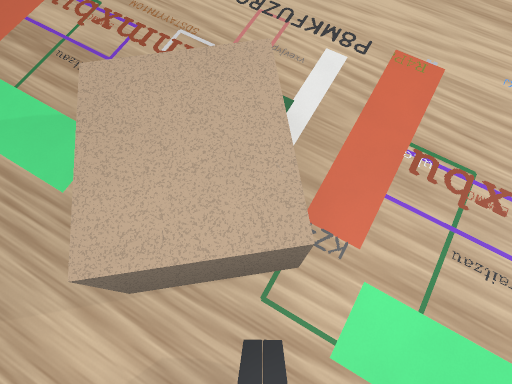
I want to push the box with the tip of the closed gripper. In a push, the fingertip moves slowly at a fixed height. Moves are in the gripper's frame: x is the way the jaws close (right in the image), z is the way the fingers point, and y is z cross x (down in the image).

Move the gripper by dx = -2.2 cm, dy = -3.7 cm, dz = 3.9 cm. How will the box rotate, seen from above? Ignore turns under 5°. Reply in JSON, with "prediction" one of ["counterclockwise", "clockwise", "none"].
{"prediction": "none"}

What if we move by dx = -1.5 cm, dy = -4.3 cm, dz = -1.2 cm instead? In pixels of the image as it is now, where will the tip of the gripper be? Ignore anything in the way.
(215, 291)
